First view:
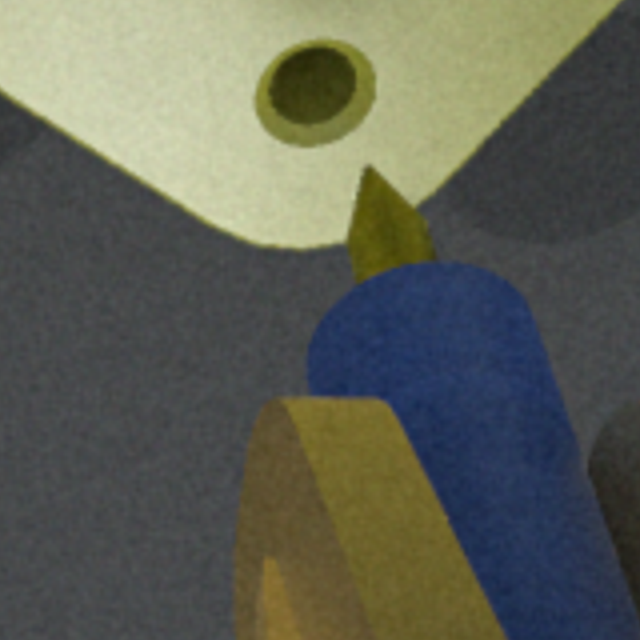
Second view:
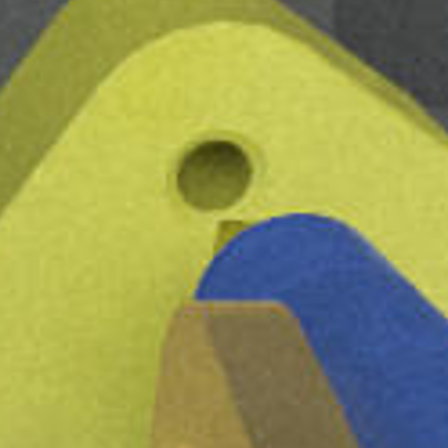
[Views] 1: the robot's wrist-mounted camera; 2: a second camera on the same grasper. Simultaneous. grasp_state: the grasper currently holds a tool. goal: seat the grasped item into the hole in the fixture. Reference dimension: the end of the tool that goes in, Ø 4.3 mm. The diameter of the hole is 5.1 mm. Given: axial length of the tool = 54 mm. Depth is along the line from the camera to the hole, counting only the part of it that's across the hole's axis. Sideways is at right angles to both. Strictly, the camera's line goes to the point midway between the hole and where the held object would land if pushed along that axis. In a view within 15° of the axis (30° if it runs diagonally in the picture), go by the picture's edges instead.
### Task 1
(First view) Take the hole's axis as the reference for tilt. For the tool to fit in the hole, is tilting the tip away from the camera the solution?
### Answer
Yes
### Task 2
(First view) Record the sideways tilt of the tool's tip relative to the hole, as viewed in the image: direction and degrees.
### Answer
Right, 2°
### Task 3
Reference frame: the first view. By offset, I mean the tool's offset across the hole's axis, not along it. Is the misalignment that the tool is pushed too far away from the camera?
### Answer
Yes
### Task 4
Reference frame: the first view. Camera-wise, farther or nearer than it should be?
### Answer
Farther
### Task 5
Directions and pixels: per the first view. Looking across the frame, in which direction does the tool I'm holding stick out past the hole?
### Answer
To the right.
